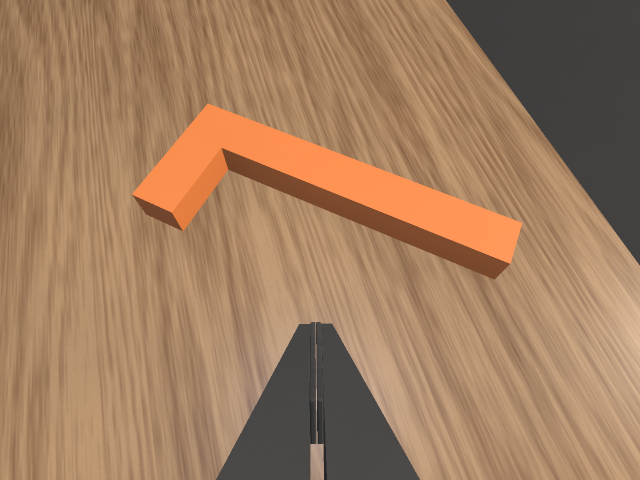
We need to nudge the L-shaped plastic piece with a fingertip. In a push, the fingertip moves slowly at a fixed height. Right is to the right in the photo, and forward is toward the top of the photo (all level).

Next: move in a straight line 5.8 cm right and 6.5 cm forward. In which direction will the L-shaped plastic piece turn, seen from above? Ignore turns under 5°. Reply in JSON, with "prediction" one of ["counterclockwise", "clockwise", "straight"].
{"prediction": "counterclockwise"}

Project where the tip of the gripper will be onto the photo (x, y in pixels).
(469, 169)
